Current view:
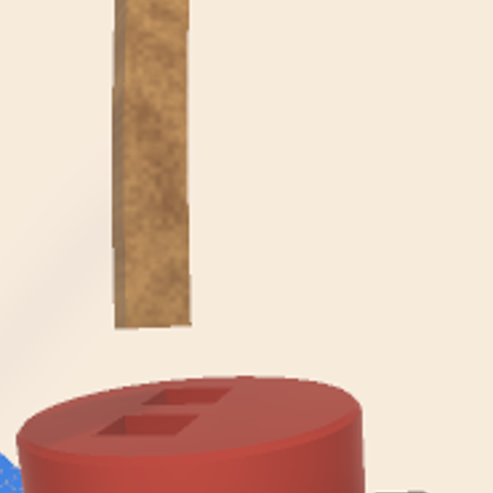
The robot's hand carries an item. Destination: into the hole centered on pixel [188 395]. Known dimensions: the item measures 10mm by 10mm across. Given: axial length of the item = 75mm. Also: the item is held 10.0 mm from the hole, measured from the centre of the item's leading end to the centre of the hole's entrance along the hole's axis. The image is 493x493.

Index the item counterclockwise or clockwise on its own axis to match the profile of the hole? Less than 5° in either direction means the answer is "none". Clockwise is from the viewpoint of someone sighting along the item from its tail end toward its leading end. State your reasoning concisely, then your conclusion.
Across its leading end, its midline runs from (120, 329) to (182, 326)
Matched to the hole, that would run from (122, 328) to (182, 326)
So it's rolled about 33° counterclockwise
So: Clockwise
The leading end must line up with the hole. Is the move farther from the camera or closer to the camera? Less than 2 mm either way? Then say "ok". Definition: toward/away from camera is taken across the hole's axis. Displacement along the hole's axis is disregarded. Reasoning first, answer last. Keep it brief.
Leading end at (152, 327), hole at (188, 395)
Gap along the axis ≈ 10.0 mm
Pushed straight in, it lands at (157, 391)
Its miss has a component of 7.5 px farther from the camera
Scale that way ≈ 1.29 px/mm
Offset = 7.5 / 1.29 = 5.8 mm
So: Closer
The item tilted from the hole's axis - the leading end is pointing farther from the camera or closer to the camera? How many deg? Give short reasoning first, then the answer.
If it were straight, the item would be seen about 83° from end-on
It's seen about 90° from end-on
Its tail end leans 90 - 83 = 7° farther from the camera, so its leading end points closer to the camera
So: Closer, 7°
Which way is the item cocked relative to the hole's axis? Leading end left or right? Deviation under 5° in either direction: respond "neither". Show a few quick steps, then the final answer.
Leading end at (152, 327)
50 mm back along its center line: (150, 16)
If it were straight, that would be at (135, 5)
The difference has a component of 14.3 px right
At about 6.38 px/mm, that's 14.3 / 6.38 = 2.2 mm
Its tail end leans asin(2.2 / 50) = 3° that way, so its leading end points left
So: neither
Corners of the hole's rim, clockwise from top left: (140, 405), (165, 388), (234, 387), (213, 403)
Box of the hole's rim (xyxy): [140, 387, 234, 405]
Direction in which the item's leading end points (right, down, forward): [0.03, 1.00, 0.09]
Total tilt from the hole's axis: 7°
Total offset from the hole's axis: 7.5 mm
